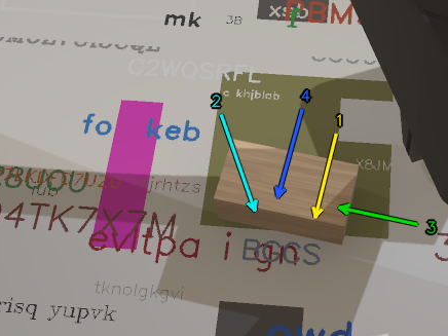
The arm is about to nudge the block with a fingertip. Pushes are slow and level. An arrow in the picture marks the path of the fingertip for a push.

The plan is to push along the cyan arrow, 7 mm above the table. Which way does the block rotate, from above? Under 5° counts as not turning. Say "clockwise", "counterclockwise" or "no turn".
counterclockwise
